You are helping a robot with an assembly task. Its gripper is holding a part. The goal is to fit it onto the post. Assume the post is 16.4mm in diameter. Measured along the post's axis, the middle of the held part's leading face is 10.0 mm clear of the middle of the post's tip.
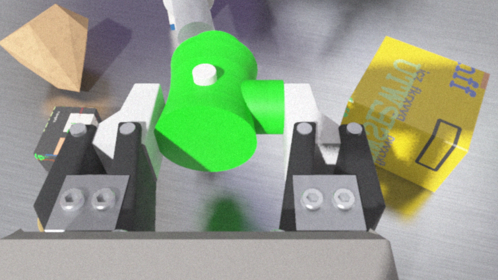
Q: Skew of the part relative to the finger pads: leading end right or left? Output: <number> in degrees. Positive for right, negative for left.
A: 0
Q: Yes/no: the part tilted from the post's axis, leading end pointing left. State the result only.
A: no
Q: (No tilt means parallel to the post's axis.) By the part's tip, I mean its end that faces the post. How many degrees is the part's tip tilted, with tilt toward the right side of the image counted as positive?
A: 13°
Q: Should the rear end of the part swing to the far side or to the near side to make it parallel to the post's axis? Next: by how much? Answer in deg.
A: 6° to the far side
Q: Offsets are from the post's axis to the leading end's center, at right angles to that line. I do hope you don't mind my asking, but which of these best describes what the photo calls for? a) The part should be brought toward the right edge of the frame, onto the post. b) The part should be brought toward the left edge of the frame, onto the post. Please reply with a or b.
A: b
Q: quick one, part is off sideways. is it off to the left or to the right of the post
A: to the right
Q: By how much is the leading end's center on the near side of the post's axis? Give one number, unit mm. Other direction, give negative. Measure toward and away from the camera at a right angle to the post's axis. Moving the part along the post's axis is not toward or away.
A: -2.4
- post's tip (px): (196, 37)
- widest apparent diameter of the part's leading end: 57 px
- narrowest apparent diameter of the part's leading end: 45 px
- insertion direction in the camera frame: [-0.23, -0.77, 0.60]
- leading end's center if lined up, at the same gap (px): (200, 52)
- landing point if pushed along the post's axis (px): (212, 38)
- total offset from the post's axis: 7.0 mm
